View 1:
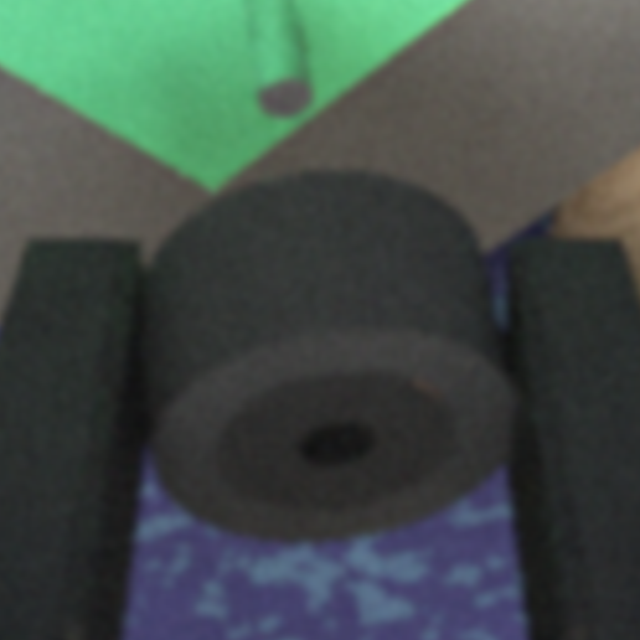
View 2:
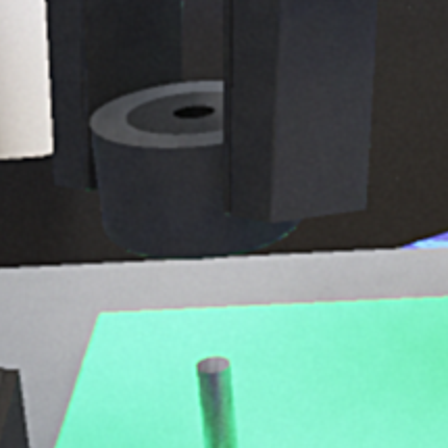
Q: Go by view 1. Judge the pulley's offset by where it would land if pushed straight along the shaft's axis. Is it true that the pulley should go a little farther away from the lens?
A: Yes
